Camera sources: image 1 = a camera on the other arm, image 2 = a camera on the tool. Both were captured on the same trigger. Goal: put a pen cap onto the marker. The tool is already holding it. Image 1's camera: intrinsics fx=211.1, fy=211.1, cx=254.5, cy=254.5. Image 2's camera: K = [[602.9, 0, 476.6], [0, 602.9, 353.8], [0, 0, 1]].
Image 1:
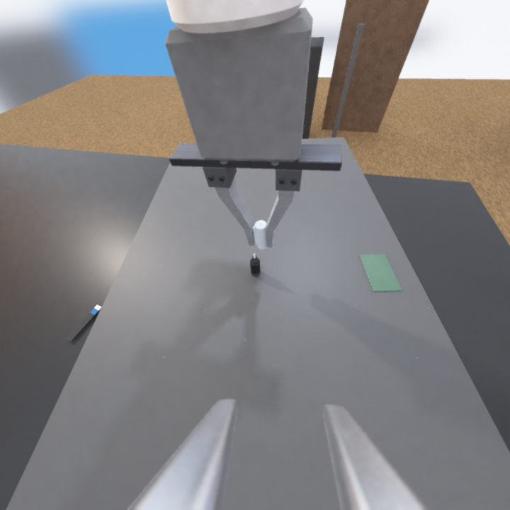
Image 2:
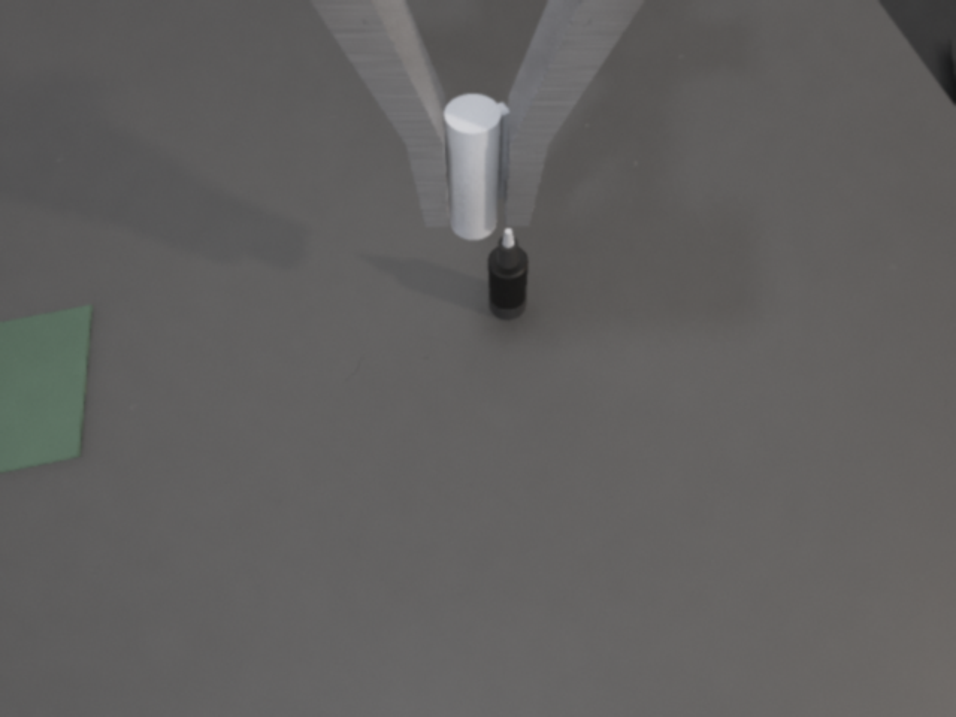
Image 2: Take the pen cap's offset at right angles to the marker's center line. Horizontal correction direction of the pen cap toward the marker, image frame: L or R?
R
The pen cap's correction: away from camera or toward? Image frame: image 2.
Away from the camera.
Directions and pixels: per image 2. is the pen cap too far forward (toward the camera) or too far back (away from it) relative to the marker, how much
too far forward, 4.8 mm
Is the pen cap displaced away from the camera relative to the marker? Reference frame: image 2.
No
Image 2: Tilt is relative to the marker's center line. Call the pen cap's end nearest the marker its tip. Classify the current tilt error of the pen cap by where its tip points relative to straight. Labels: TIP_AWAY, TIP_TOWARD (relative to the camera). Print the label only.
TIP_TOWARD
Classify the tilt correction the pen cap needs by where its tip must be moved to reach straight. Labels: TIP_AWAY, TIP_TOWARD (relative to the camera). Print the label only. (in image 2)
TIP_AWAY
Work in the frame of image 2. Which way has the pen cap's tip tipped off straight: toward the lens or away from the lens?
Toward the lens, by 3°.
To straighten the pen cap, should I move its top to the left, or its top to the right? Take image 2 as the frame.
Top to the left
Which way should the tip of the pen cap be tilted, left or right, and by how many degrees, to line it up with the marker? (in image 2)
Right, 2 degrees
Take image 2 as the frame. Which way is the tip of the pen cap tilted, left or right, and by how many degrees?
Left, 2 degrees
